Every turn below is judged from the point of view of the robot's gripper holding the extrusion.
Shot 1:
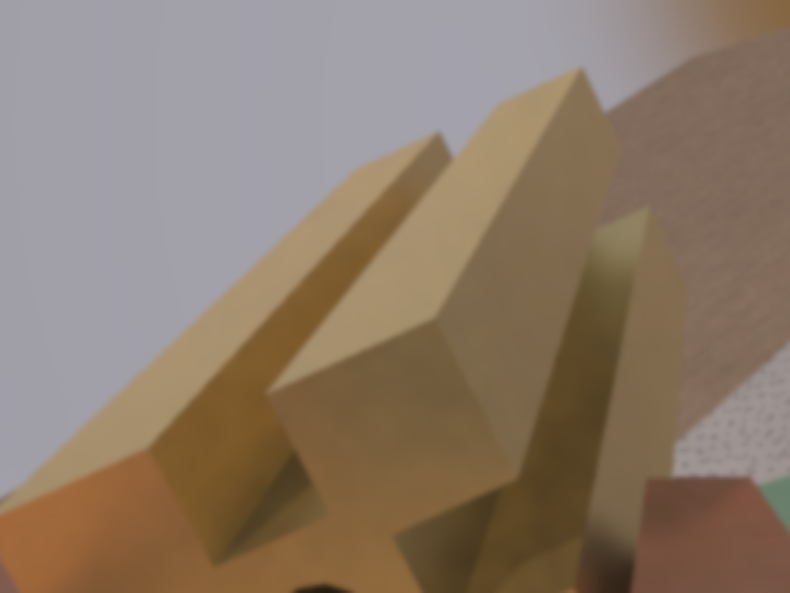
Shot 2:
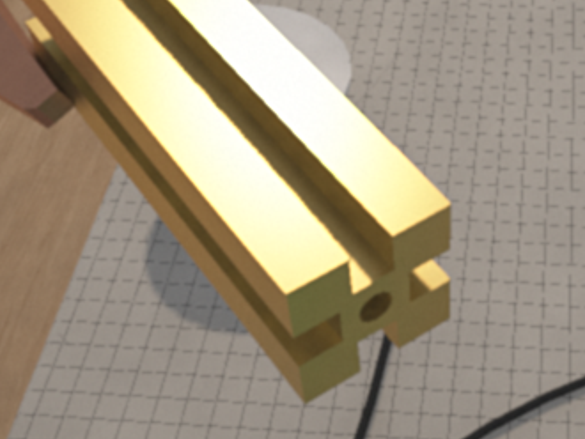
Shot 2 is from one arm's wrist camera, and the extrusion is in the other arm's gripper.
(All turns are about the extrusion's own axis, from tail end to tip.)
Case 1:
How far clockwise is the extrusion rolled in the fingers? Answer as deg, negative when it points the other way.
-23.9

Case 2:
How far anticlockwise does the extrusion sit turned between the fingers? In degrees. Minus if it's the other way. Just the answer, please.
23.9
